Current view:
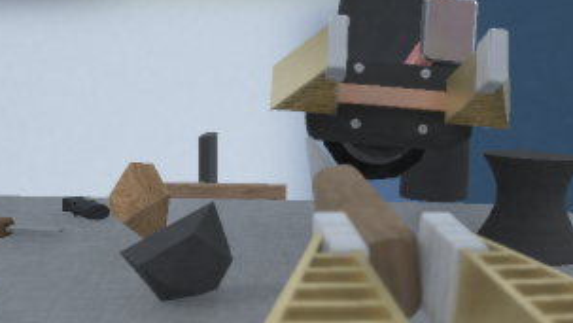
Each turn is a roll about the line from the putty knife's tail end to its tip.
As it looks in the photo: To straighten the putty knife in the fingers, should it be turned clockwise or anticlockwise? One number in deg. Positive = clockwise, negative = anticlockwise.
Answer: 11

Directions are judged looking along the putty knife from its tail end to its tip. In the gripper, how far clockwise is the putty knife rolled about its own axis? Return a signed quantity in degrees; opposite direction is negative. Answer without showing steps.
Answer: -11

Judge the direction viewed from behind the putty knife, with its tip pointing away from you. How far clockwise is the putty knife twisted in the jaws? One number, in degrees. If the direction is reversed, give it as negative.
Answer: -11

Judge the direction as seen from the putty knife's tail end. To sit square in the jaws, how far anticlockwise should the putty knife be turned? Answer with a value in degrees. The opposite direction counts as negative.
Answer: -11
